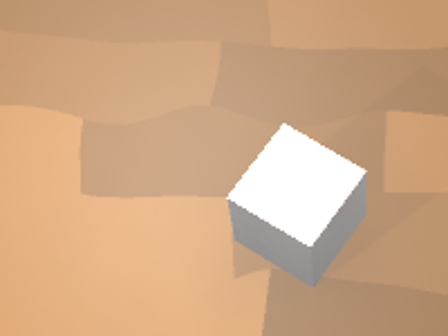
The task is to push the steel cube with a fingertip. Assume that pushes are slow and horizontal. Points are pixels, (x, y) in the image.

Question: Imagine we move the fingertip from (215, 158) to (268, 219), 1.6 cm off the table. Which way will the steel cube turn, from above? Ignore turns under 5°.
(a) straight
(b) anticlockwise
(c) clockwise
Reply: b
